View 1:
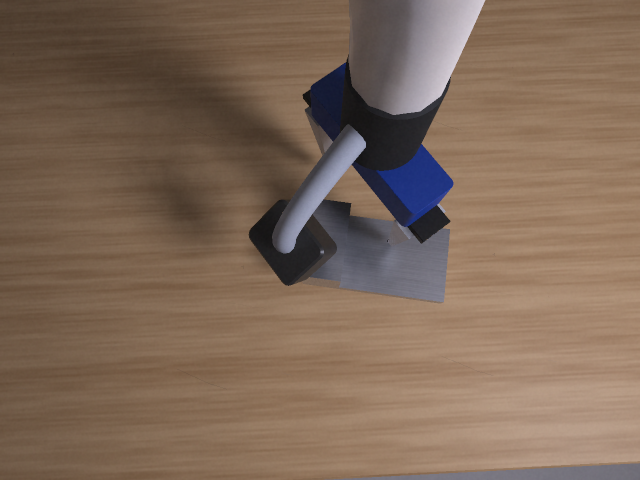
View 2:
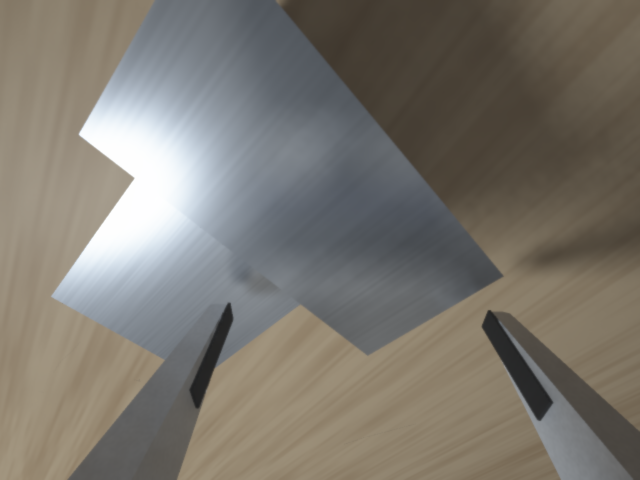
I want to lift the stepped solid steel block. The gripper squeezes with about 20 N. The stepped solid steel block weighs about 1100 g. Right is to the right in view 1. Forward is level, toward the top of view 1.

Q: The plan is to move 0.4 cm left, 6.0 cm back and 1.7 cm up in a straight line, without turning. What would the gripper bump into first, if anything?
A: The stepped solid steel block
